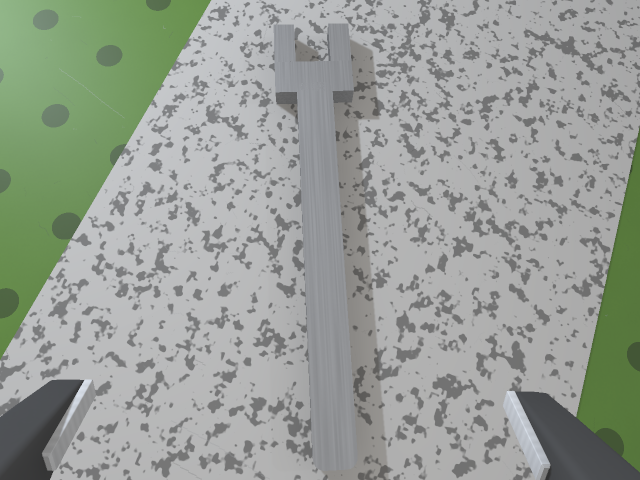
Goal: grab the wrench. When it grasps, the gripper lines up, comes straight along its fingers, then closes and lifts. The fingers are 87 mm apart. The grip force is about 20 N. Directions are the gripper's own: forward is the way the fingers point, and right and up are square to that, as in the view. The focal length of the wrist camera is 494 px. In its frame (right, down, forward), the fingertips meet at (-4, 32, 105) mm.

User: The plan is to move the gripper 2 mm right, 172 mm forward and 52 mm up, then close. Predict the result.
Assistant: It slips out as the fingers close.

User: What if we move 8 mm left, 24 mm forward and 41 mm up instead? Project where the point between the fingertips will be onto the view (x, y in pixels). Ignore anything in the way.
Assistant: (274, 170)

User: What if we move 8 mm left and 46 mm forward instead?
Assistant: (278, 277)

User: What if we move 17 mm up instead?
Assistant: (304, 328)
